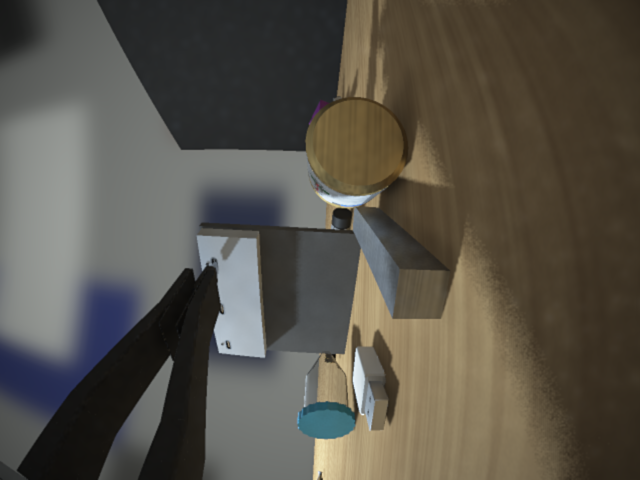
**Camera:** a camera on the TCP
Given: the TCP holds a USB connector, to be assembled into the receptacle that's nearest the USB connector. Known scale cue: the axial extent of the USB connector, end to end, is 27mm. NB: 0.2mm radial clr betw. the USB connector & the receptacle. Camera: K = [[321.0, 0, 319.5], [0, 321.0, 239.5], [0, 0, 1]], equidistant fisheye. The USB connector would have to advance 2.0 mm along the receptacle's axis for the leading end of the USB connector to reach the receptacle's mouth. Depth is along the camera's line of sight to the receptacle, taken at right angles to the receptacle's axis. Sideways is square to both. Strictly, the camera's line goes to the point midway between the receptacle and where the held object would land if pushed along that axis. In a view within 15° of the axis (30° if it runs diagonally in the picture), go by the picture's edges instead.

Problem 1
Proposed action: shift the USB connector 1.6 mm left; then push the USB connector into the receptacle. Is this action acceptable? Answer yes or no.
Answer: No. Tilt the USB connector's tail end 4° right, pivoting on its tip. Then make that move, and push it straight in.

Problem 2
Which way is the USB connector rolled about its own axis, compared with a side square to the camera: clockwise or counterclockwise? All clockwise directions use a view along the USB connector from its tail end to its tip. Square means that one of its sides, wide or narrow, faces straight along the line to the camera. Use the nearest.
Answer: counterclockwise
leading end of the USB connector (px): [216, 267]
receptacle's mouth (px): [214, 264]
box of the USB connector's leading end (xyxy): [213, 261, 218, 274]
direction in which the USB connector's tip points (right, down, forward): [0.07, -0.45, 0.89]
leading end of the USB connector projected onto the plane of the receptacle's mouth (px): [216, 266]
